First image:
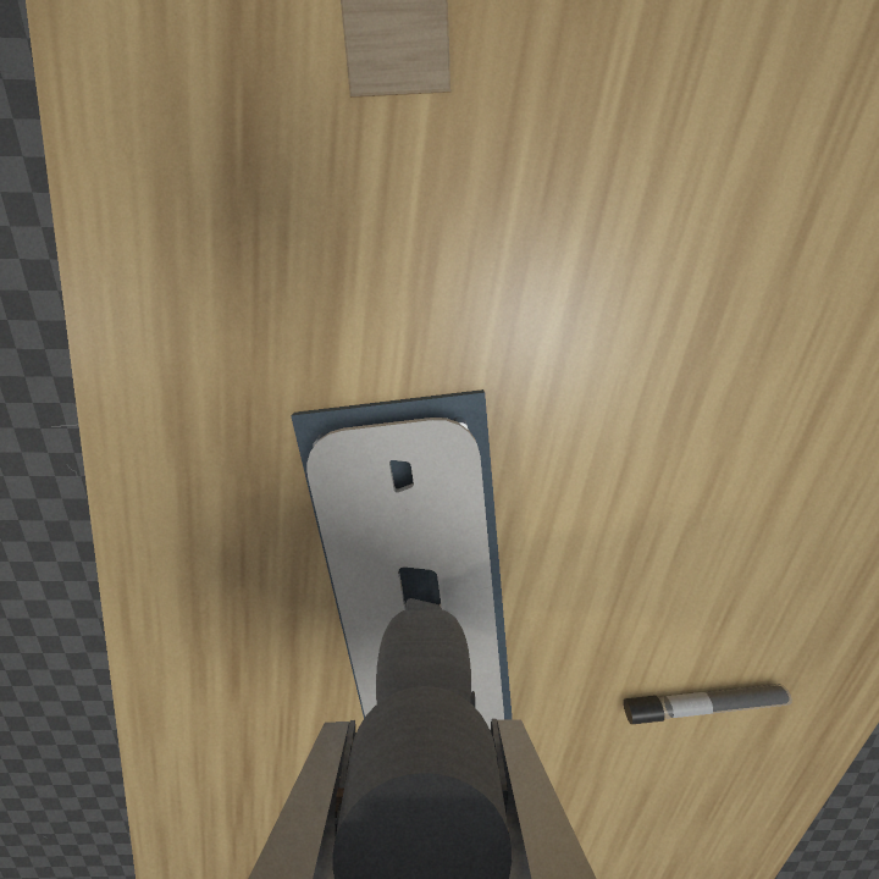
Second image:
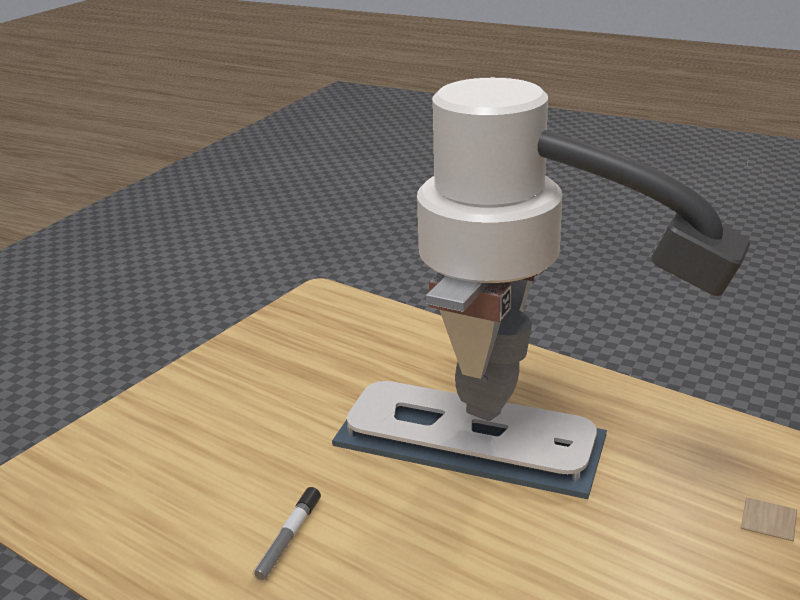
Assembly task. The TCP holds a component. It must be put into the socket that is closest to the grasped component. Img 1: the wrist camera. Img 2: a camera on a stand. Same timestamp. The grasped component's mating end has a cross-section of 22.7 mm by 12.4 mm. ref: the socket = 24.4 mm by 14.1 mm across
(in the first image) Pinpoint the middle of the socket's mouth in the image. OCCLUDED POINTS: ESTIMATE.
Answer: (420, 592)

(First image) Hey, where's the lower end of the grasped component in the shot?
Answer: (424, 625)

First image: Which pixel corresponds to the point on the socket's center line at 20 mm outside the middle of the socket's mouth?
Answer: (419, 633)

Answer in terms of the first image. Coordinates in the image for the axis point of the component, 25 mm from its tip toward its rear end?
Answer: (423, 679)

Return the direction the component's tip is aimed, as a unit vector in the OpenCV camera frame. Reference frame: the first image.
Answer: [-0.03, -0.23, 0.97]

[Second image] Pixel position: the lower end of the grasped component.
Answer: (481, 412)

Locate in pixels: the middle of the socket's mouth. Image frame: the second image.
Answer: (488, 428)

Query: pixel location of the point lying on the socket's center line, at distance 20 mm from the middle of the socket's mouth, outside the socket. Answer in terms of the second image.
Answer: (488, 402)

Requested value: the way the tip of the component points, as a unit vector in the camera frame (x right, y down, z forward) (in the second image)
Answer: [-0.07, 0.85, 0.53]

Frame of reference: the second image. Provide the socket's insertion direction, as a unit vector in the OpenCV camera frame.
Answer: [0.02, 0.87, 0.48]

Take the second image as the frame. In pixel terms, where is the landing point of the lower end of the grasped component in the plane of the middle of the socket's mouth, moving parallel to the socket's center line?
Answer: (480, 427)

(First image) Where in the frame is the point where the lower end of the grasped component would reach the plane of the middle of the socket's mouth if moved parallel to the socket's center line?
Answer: (424, 602)

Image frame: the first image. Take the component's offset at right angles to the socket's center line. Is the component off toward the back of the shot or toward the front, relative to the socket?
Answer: Toward the back

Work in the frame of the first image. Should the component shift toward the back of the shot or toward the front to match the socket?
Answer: Toward the front

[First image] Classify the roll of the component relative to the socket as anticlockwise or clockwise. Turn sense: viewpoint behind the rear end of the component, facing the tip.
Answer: clockwise

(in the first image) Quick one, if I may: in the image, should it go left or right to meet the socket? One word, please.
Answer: left

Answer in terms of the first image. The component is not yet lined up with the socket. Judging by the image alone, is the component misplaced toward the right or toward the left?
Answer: Toward the right

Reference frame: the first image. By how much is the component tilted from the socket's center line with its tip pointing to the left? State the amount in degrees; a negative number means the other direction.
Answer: 0

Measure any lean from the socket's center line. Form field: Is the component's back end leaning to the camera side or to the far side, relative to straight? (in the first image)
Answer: The back end leans 6° to the camera side.
